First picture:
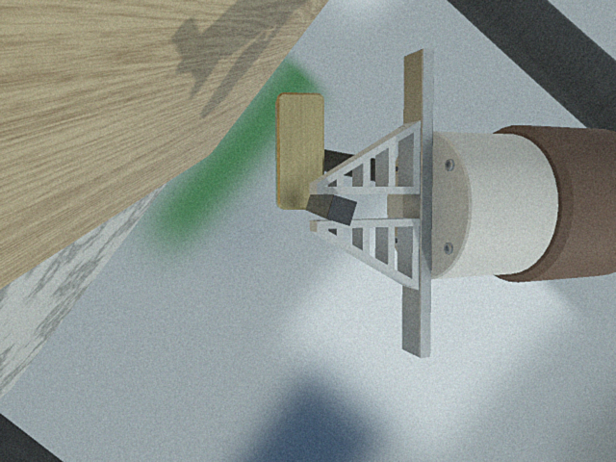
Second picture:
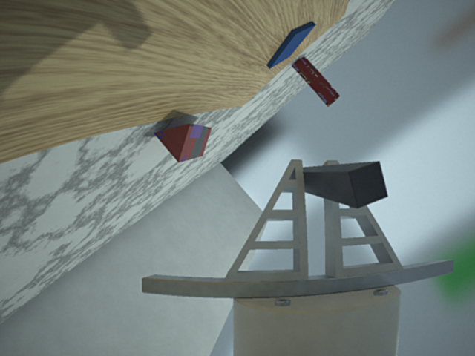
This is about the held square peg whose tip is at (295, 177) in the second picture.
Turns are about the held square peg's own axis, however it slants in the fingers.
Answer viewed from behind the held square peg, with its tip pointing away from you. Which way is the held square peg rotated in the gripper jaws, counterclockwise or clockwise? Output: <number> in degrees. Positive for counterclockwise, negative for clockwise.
17
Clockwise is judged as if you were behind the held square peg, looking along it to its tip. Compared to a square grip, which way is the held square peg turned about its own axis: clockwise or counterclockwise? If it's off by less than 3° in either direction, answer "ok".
Counterclockwise
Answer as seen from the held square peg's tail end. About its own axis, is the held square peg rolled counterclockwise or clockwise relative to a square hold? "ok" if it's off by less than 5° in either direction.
Counterclockwise
